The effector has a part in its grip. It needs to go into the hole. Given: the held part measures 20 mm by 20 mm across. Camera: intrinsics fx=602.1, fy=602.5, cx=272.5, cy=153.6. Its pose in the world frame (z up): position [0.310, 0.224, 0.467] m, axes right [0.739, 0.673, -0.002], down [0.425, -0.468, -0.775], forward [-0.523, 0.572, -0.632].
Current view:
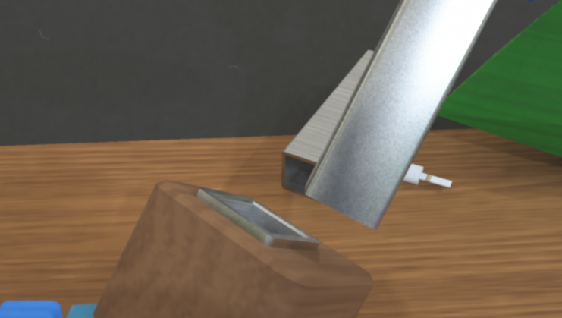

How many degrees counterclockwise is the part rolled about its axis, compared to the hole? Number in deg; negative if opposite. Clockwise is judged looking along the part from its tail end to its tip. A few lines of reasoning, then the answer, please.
Across its tip, its midline runs from (304, 189) to (373, 223)
Matched to the hole, that would run from (309, 189) to (370, 225)
So it's rolled about 30° counterclockwise
Final answer: +30
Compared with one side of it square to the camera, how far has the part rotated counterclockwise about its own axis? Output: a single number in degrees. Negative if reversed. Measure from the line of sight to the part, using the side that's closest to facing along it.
+6
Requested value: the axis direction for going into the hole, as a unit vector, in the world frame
[0.00, -0.67, -0.74]
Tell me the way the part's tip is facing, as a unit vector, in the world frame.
[0.00, -0.67, -0.74]
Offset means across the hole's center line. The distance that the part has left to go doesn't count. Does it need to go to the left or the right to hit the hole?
left
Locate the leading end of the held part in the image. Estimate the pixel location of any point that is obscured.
(338, 206)
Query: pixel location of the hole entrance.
(261, 215)
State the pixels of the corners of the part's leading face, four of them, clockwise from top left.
(305, 184), (369, 217), (377, 231), (304, 194)
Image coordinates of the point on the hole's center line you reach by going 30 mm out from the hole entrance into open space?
(311, 116)
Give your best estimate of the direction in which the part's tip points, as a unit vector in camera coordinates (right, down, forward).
[-0.45, 0.89, 0.09]
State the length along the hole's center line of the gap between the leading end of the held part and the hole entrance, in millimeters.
12.2 mm
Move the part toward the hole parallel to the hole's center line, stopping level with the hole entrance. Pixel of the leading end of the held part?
(317, 247)
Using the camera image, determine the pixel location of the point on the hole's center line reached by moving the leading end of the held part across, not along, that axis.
(281, 175)
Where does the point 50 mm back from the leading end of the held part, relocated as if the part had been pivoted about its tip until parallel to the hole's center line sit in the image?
(429, 33)
